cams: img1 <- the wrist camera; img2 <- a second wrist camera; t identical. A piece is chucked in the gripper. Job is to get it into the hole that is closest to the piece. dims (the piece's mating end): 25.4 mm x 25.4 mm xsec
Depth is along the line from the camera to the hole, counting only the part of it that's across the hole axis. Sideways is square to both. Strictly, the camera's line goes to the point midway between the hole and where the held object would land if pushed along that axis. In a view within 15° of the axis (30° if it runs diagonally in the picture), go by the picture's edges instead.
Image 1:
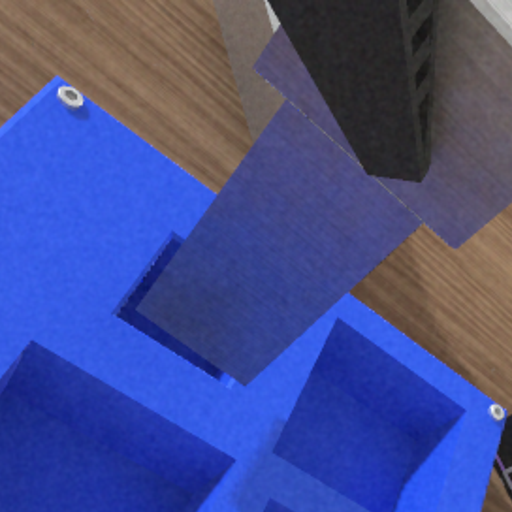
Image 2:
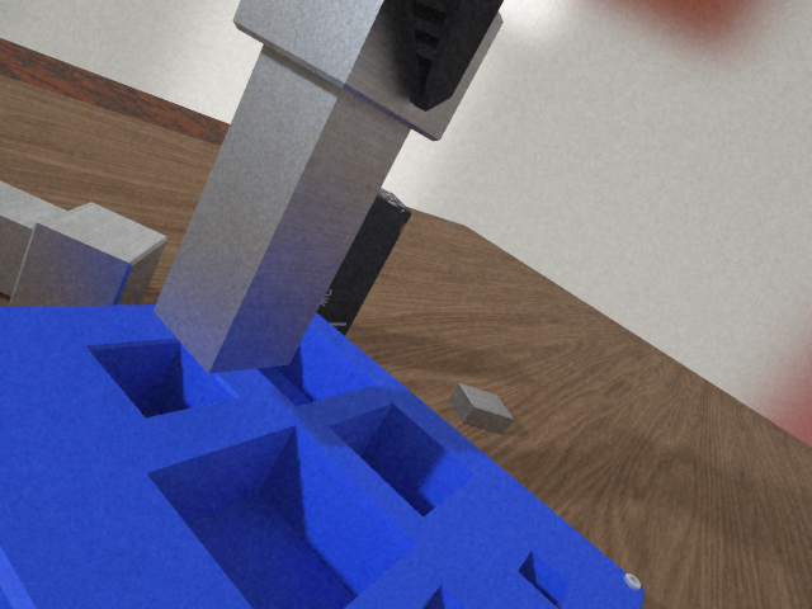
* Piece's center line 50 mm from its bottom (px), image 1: (340, 174)
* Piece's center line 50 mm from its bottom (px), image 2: (306, 161)
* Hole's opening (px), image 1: (200, 309)
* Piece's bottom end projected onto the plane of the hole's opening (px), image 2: (196, 397)
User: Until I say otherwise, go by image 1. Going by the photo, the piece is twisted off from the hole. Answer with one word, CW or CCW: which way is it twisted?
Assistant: CW
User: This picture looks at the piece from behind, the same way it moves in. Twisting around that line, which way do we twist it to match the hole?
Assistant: Counterclockwise.
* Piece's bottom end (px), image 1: (221, 309)
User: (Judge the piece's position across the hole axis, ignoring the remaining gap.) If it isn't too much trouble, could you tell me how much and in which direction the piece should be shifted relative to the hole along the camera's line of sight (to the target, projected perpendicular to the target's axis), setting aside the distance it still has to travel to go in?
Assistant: 11 mm away from the camera
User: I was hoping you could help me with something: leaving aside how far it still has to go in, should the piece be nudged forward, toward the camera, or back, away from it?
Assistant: back
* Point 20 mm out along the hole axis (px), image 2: (193, 311)
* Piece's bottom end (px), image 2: (223, 339)
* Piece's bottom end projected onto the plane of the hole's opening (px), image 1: (187, 347)
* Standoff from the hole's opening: 19 mm
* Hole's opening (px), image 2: (166, 372)
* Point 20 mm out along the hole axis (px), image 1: (235, 267)
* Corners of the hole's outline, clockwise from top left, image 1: (173, 235), (272, 304), (228, 384), (116, 313)
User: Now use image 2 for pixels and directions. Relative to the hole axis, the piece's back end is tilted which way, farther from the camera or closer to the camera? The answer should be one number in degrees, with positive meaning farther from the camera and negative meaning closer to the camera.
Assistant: 0
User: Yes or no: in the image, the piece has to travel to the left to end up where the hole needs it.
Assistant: Yes
